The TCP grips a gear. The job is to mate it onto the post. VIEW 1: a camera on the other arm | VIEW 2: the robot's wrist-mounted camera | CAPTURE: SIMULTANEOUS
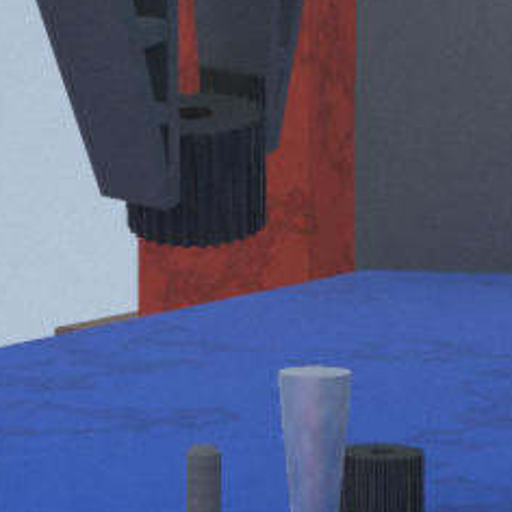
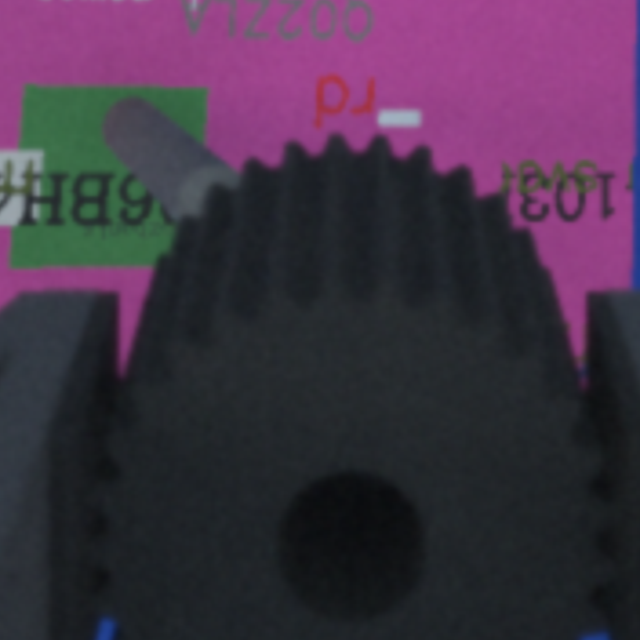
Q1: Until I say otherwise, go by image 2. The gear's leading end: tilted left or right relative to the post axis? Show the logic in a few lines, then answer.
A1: Leading end at [351, 344]
20 mm back along its center line: [351, 518]
If it were straight, that would be at [457, 444]
The difference has a component of 100.8 px left
At about 17.61 px/mm, that's 100.8 / 17.61 = 5.7 mm
Its tail end leans asin(5.7 / 20) = 17° that way, so its leading end points right
So: right
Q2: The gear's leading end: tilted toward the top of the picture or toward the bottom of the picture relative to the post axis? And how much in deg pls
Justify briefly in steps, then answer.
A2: Leading end at [351, 344]
20 mm back along its center line: [351, 518]
If it were straight, that would be at [457, 444]
The difference has a component of 69.7 px toward the bottom of the picture
At about 19.96 px/mm, that's 69.7 / 19.96 = 3.5 mm
Its tail end leans asin(3.5 / 20) = 10° that way, so its leading end points toward the top of the picture
So: up, 10°
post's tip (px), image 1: [203, 445]
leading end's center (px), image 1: [197, 221]
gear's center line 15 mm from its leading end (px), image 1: [194, 150]
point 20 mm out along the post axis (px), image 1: [202, 348]
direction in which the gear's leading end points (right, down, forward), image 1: [0.03, 0.89, 0.45]
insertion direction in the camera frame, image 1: [0.01, 0.99, 0.12]
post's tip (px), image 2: [219, 207]
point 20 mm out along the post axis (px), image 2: [272, 256]
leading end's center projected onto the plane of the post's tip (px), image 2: [206, 207]
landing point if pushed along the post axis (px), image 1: [199, 446]
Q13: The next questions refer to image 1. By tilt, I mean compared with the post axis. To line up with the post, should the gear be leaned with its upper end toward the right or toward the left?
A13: Its upper end should be leaned toward the right.
